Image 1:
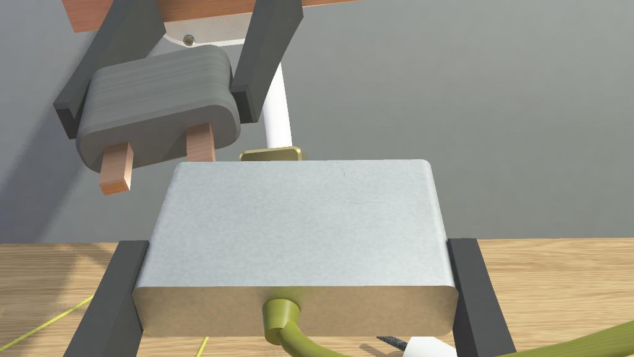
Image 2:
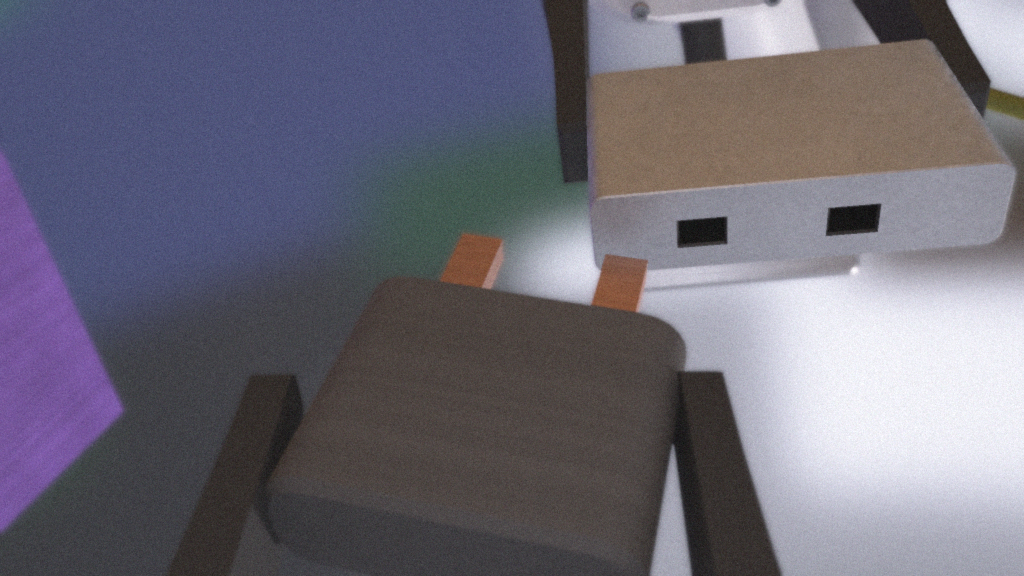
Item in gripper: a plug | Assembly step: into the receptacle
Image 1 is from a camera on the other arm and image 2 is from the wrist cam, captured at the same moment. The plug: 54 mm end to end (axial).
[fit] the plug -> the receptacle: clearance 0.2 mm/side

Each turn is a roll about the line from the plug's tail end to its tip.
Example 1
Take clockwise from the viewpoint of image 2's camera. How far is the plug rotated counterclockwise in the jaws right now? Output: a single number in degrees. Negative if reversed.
-1
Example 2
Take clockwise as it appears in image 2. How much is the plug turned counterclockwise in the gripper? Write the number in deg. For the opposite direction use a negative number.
-1
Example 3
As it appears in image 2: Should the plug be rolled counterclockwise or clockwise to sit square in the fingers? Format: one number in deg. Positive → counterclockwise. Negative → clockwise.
1
